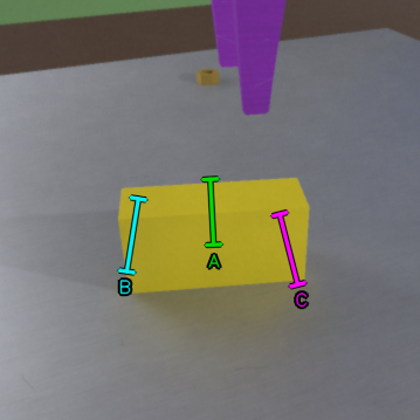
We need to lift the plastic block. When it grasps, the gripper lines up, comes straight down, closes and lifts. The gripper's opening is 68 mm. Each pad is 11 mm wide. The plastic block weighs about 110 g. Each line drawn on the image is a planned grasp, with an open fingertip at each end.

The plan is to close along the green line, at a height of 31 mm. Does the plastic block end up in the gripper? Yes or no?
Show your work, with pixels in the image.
Open fingertips: (210, 179) and (213, 244)
Way in: clear.
The fingers overlap it by 14 mm from their tips.
Width at the pads: 30 mm
Once gripped, the pads press on it head-on.
Weight: about 110 g
Center of mass: (214, 234), 1 mm horizontally from the middle of where it's gripped
The pads can hold that.
Answer: Yes
